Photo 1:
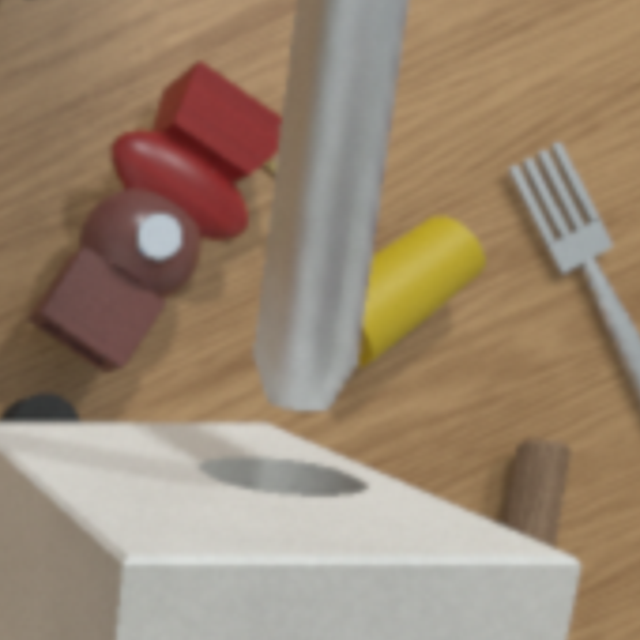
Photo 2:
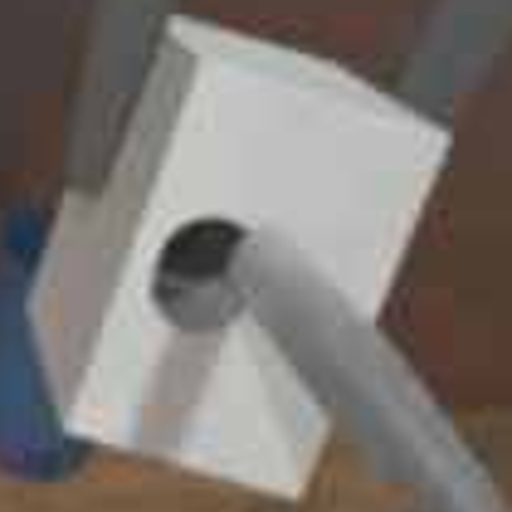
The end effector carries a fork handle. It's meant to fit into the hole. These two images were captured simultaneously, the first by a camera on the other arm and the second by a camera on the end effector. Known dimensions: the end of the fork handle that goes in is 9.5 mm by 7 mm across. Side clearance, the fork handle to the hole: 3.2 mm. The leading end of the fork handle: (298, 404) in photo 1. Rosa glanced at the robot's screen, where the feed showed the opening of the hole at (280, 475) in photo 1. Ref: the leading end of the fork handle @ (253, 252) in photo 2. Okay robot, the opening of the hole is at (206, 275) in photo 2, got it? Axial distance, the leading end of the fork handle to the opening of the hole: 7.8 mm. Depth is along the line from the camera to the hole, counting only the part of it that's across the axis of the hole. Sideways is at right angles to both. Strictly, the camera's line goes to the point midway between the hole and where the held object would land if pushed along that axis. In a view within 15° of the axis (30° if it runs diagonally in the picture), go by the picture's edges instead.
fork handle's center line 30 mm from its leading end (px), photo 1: (347, 33)
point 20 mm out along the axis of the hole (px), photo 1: (308, 255)
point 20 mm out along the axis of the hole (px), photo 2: (239, 325)
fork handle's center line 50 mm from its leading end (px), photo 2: (374, 400)
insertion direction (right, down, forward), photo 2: [0.03, -0.28, 0.96]
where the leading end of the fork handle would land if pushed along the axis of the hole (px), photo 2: (240, 236)
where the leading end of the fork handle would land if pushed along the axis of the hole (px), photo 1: (286, 491)
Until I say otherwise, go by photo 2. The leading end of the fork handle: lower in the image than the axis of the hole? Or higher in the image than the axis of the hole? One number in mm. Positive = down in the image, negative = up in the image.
-5
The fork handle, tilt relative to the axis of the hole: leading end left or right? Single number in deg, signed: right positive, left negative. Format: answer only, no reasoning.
0
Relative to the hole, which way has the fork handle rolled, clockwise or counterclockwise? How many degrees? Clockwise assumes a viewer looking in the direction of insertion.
0 degrees
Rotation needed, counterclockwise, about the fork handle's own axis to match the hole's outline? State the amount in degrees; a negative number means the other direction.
0
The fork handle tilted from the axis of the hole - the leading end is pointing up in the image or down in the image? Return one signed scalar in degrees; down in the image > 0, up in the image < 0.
0
